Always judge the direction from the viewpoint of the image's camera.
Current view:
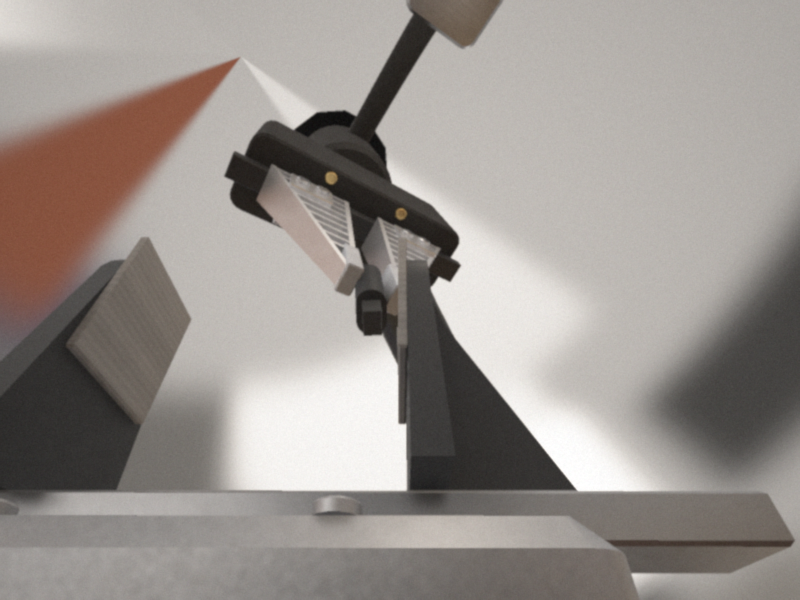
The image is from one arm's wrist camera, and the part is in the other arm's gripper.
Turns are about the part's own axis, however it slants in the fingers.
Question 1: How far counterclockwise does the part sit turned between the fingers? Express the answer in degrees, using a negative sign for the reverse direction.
29
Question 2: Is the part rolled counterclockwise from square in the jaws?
Yes
